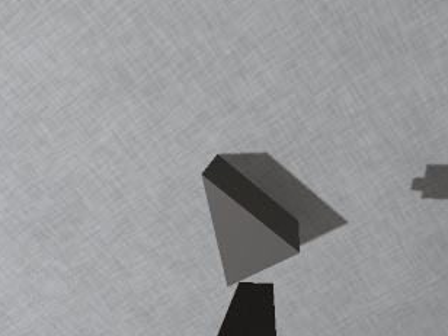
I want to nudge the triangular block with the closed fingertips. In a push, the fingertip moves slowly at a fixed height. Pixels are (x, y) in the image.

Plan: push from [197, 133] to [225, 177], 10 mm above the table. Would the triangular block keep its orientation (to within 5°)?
Yes
